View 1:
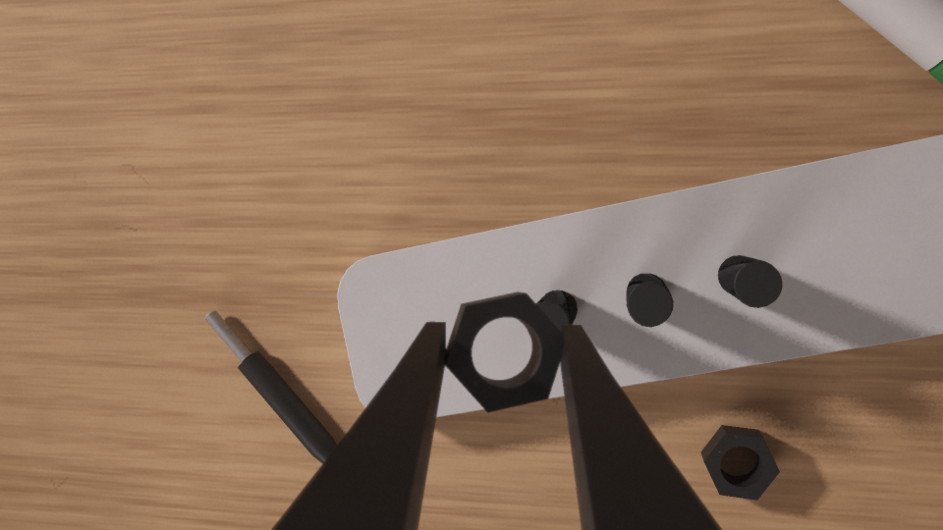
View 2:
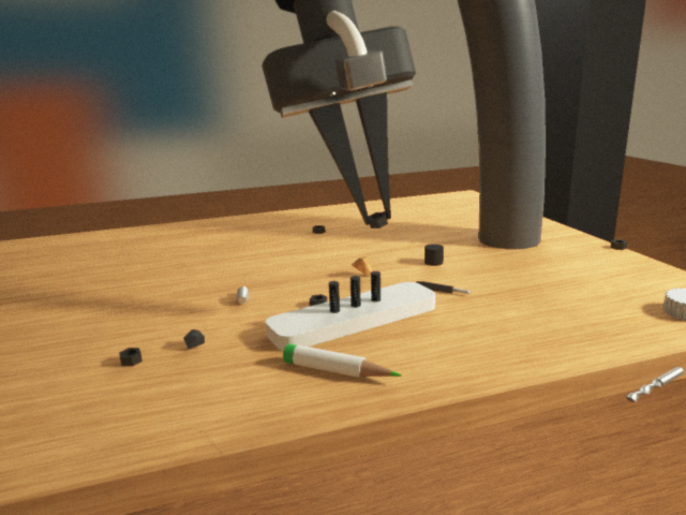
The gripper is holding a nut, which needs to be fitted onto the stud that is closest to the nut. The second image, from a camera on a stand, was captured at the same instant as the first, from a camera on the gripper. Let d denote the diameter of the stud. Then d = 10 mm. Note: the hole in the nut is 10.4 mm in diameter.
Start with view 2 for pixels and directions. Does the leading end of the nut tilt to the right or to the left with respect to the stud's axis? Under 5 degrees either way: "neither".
right

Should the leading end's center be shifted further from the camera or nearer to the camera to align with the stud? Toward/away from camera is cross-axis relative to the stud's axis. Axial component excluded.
further

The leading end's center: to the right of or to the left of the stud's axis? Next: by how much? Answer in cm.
0.37 cm right

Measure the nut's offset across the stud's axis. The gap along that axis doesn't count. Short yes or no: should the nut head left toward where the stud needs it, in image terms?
Yes

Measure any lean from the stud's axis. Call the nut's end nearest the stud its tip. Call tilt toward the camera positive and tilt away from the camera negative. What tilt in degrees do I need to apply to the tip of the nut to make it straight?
+10°

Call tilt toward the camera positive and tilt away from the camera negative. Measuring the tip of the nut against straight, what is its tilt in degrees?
-10°

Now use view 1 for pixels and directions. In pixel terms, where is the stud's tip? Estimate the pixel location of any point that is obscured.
x=547, y=323

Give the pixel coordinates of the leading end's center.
x=499, y=347

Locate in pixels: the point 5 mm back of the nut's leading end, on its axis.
x=503, y=350

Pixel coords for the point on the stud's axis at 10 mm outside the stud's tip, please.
x=542, y=329

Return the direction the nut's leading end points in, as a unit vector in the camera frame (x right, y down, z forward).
[-0.10, 0.02, 0.99]

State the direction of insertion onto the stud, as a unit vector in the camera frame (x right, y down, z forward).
[0.19, -0.05, 0.98]

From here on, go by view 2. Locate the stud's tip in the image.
x=375, y=272

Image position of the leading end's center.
x=379, y=224

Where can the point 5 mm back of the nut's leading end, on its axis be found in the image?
x=377, y=219

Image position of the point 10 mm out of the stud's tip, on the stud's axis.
x=375, y=262

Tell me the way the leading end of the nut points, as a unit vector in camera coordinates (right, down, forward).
[0.28, 0.84, 0.46]

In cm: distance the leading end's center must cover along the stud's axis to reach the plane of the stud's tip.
4.68 cm

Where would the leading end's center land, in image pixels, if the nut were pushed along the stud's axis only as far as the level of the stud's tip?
x=379, y=272

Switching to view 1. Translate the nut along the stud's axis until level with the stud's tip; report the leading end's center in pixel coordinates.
x=533, y=312

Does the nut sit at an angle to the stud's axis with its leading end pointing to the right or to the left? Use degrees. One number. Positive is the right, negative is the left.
-17

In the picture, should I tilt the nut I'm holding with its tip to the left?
No
